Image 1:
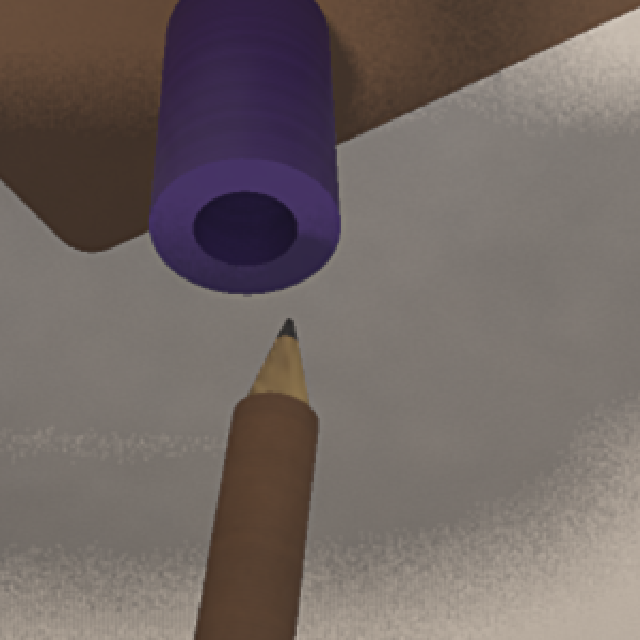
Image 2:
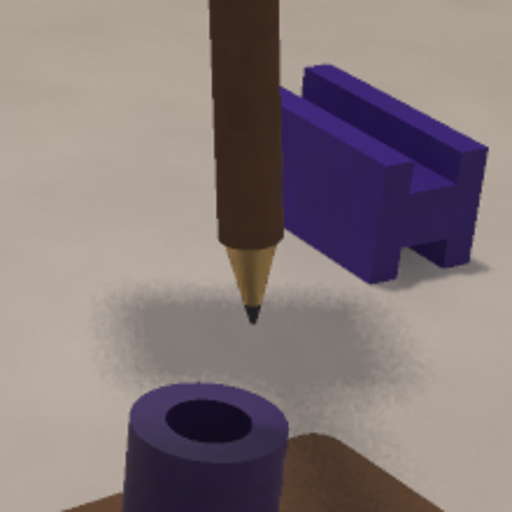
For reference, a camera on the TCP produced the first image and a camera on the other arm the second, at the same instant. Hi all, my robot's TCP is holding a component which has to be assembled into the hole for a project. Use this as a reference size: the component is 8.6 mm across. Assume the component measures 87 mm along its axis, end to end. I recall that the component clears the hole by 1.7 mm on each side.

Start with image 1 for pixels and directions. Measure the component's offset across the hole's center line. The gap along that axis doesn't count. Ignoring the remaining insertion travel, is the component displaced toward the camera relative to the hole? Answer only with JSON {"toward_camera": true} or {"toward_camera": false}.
{"toward_camera": true}
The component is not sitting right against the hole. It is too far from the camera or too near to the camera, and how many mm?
Too near to the camera, by 1.2 mm.
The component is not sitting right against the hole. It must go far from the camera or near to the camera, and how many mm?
Far from the camera, by 1.2 mm.
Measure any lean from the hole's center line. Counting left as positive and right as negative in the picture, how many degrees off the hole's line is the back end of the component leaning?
7.2°
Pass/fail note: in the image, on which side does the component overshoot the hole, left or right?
Right
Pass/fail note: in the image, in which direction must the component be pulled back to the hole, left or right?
Left
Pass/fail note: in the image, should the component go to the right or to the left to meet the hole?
To the left
